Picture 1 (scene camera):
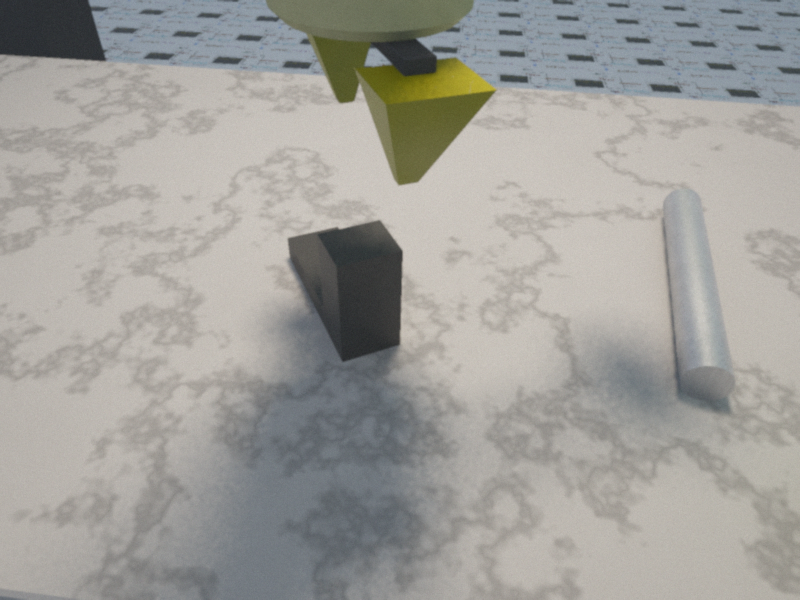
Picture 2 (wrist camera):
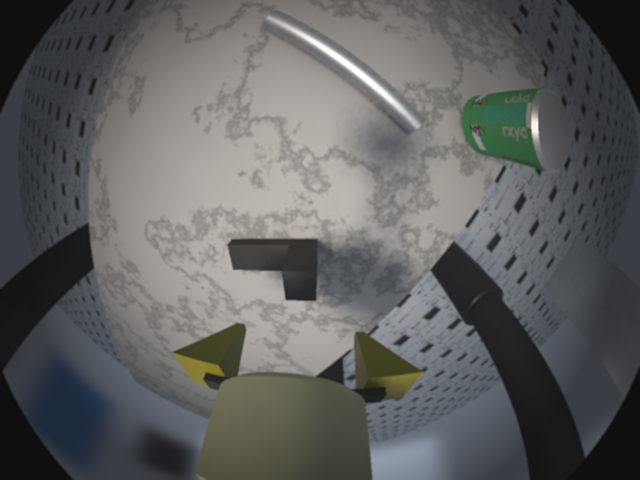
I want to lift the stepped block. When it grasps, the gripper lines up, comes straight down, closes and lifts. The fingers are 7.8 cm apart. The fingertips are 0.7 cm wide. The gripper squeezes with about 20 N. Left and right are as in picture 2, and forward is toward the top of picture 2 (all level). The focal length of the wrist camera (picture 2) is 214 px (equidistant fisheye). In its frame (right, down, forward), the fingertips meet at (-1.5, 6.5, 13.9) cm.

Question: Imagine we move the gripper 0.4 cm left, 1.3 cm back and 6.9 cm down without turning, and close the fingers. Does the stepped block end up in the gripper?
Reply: Yes
